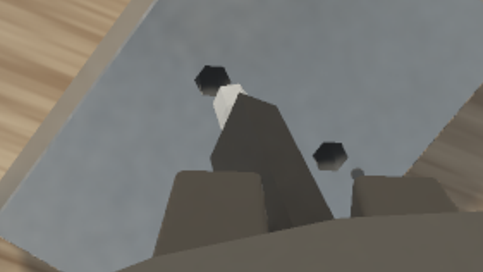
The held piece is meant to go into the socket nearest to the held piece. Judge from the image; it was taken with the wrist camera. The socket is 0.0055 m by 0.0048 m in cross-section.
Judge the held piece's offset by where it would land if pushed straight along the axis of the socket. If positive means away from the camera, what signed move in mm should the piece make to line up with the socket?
+0.7 mm

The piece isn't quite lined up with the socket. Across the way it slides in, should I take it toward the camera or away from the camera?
away

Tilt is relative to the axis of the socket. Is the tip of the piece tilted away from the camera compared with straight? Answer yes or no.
yes

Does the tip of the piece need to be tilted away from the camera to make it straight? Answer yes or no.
no

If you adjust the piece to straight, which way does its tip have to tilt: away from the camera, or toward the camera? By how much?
Toward the camera, 4 degrees

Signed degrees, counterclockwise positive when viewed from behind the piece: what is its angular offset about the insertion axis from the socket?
+13

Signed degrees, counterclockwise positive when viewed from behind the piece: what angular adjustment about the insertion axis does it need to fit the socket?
-13

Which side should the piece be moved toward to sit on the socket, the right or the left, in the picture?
left

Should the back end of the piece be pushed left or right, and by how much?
Left, 4°

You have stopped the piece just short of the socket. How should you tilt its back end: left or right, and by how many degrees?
Left, 4°

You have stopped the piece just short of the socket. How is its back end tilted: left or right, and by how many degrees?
Right, 4°
